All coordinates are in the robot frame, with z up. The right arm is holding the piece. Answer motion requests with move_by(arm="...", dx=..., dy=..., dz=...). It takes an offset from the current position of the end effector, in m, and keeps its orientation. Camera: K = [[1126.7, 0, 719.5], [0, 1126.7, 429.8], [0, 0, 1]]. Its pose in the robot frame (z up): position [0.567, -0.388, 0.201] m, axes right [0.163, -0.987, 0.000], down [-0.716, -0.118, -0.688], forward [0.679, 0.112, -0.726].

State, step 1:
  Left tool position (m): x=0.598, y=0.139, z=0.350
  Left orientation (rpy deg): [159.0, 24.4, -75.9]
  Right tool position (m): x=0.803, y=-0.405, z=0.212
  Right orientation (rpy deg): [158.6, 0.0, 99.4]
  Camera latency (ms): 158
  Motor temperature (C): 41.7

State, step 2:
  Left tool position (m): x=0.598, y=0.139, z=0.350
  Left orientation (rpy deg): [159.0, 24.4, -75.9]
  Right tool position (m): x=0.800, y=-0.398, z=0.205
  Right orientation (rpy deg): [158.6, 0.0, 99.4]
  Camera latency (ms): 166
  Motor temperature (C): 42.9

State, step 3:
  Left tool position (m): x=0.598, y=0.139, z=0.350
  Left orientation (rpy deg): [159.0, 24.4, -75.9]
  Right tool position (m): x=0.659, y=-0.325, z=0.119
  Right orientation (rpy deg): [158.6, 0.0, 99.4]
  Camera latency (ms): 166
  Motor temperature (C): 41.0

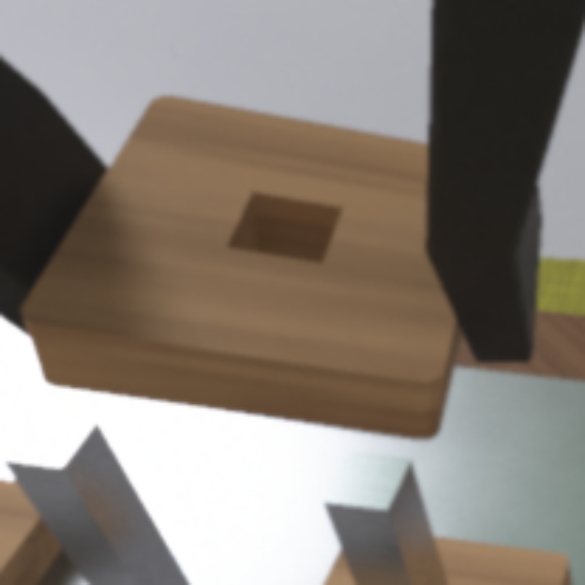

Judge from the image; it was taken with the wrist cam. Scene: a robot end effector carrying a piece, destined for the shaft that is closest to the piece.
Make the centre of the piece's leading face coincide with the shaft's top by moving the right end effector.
move_by(arm="right", dx=0.001, dy=-0.001, dz=-0.033)

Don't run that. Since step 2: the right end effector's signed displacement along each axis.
x=-0.141, y=0.073, z=-0.086

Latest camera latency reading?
166 ms

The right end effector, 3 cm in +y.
move_by(arm="right", dx=0.000, dy=0.030, dz=0.000)
